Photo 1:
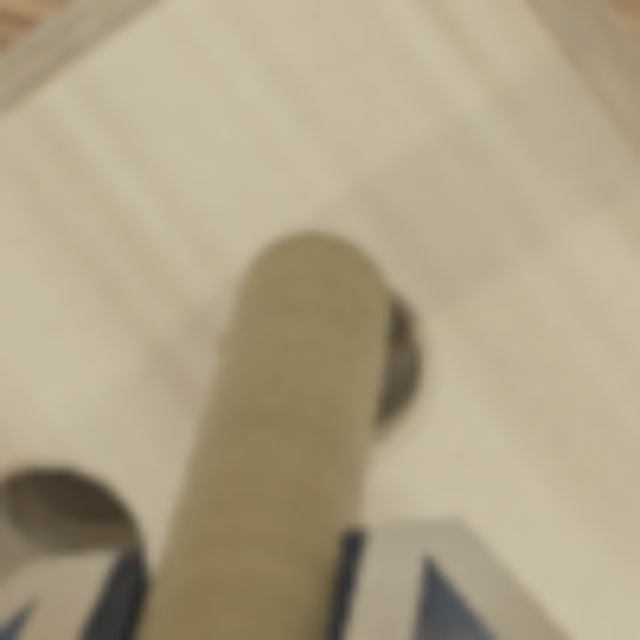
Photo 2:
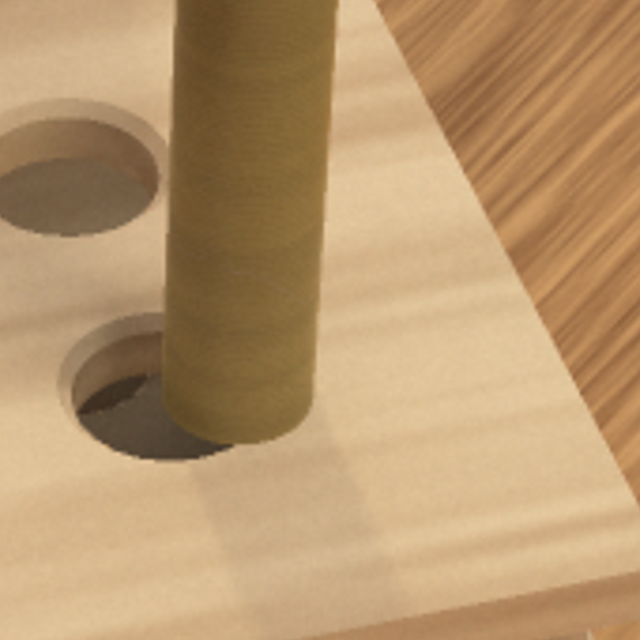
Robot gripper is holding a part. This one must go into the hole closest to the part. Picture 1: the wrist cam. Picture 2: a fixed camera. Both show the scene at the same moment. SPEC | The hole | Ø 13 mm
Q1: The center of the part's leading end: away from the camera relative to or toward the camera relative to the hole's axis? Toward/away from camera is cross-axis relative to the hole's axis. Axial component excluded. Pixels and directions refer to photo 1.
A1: Toward
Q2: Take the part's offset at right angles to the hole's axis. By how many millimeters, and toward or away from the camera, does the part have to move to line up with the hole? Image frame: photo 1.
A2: 4.5 mm away from the camera.
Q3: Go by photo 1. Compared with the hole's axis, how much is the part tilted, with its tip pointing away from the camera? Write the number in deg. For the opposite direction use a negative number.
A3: 0
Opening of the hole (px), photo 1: [326, 372]
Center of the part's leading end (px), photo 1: [314, 305]
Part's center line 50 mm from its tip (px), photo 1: [247, 610]
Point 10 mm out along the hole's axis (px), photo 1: [316, 424]
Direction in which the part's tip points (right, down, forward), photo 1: [-0.05, -0.28, 0.96]
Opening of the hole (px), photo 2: [166, 385]
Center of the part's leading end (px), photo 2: [237, 392]
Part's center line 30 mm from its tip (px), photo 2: [254, 48]
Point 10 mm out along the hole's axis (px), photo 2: [171, 275]
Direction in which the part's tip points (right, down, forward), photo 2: [0.04, 0.69, 0.72]
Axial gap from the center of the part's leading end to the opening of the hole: 0.2 mm
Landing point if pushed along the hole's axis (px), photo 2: [237, 394]
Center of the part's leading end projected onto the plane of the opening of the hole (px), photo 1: [314, 304]
